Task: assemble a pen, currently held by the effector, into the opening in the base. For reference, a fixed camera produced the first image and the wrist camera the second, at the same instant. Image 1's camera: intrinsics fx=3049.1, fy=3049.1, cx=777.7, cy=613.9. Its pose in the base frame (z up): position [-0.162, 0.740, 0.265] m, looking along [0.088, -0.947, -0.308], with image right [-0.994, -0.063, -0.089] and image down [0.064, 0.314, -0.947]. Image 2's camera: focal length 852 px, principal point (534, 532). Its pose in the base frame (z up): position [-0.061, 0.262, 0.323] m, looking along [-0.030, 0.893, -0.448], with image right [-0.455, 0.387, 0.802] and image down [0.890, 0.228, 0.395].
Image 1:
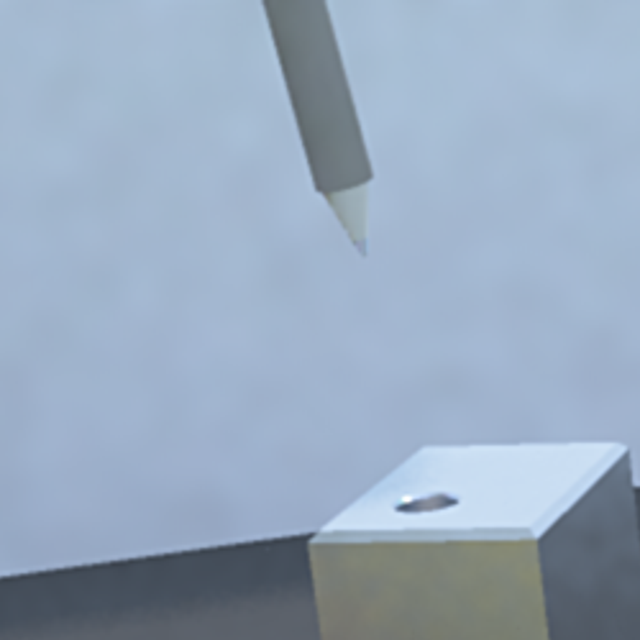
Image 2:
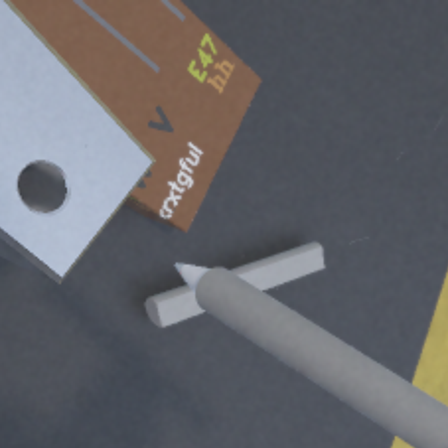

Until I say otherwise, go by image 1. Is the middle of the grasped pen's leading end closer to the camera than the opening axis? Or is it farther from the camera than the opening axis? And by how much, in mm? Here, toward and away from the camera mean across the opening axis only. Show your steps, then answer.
Image 1: leading end at (364, 255), opening at (426, 502)
Image 2: leading end at (176, 265), opening at (44, 188)
Let g be the gap along the axis, d the offset away from image 1's camera, and s the offset to the right in image 1
s ≈ -3.8 mm
In image 1 it looks 32.5 mm out along the axis: 0.97 g + 0.26 d = 32.5
In image 2 it looks 20.8 mm out along the axis: 0.48 g - 0.87 d = 20.8
Solving: g = 34.8 mm, d = -4.7 mm
Final answer: closer, 4.7 mm
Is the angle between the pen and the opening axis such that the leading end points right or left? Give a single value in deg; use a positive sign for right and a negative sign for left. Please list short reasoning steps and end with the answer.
Leading end at (364, 255)
30 mm back along its center line: (302, 30)
If it were straight, that would be at (333, 21)
The difference has a component of 32.3 px left
At about 8.03 px/mm, that's 32.3 / 8.03 = 4.0 mm
Its back end leans asin(4.0 / 30) = 8° that way, so its leading end points right
Final answer: 8
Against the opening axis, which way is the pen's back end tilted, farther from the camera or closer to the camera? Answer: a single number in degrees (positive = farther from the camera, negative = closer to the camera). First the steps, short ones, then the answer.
If it were straight, the pen would be seen about 80° from end-on
It's seen about 75° from end-on
Its back end leans 80 - 75 = 5° closer to the camera, so its leading end points farther from the camera
Final answer: -5
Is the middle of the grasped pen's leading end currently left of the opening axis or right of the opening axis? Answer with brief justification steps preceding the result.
Leading end at (364, 255), opening at (426, 502)
Gap along the axis ≈ 34.9 mm
Pushed straight in, it lands at (399, 514)
Its miss has a component of 28.4 px left
Scale that way ≈ 7.55 px/mm
Offset = 28.4 / 7.55 = 3.8 mm
Final answer: left
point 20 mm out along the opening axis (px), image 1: (407, 357)
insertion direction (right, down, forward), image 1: [0.09, 0.95, 0.31]
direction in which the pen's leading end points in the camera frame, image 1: [0.21, 0.89, 0.40]
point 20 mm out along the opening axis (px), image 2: (107, 213)
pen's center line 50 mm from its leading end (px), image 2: (392, 402)
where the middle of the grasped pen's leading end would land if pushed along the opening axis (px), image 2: (62, 217)
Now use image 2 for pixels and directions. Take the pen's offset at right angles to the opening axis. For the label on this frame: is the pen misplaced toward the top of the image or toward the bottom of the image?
Bottom
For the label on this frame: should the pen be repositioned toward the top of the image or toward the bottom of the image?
Top
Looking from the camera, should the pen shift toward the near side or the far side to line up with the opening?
Near side
